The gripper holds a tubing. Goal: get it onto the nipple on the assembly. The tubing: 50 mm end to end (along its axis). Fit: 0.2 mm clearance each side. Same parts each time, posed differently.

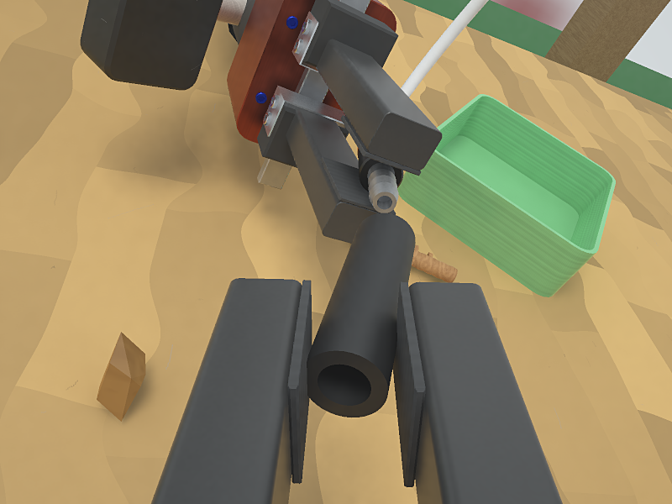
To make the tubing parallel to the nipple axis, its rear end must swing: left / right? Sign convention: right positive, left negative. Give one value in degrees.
11

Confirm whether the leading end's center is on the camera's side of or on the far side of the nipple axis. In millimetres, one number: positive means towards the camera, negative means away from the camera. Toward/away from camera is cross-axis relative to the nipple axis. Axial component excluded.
2
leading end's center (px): (385, 239)
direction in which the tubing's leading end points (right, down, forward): [0.22, -0.49, 0.84]

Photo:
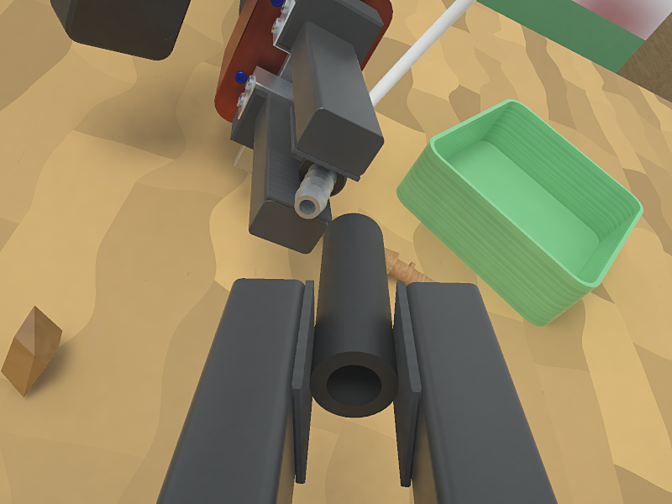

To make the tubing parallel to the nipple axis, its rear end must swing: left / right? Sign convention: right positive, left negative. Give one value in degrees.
-7

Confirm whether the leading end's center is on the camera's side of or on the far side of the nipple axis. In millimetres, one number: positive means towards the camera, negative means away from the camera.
0
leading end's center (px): (353, 239)
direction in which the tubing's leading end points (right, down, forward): [0.03, -0.49, 0.87]
